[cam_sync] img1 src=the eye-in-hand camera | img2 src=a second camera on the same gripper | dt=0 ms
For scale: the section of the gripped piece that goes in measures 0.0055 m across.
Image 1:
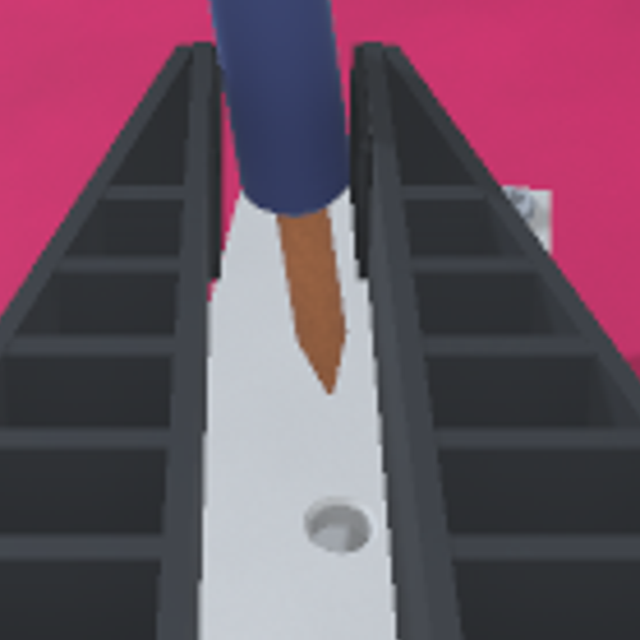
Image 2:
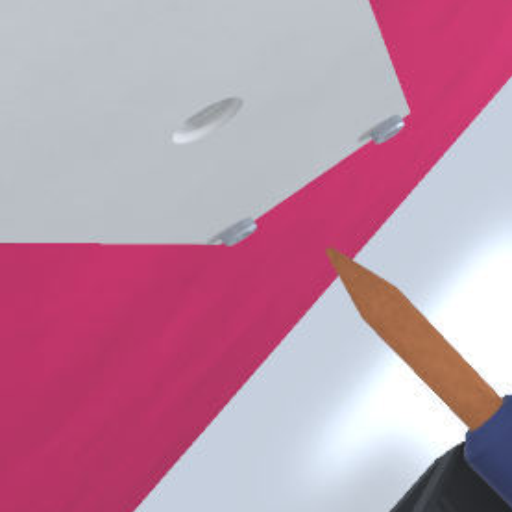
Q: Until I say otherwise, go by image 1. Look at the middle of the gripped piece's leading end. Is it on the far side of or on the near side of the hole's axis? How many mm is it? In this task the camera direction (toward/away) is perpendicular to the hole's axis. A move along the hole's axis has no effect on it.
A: far side, 2 mm
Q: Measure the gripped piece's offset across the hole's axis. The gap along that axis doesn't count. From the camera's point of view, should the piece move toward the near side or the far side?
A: Toward the near side.
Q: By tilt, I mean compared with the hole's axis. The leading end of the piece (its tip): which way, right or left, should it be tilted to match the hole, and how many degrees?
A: Left, 8°
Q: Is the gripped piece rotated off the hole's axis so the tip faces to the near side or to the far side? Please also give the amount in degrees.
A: far side, 1°
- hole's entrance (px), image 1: [341, 523]
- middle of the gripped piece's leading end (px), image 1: [330, 392]
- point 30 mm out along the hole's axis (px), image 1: [347, 313]
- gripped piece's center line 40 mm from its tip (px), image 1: [282, 85]
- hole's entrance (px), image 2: [208, 121]
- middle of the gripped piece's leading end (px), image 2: [327, 248]
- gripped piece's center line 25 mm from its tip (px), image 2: [477, 404]
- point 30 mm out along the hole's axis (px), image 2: [381, 349]
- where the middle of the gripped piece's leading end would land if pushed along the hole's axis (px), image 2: [227, 114]
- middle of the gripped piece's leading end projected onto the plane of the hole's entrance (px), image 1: [327, 508]
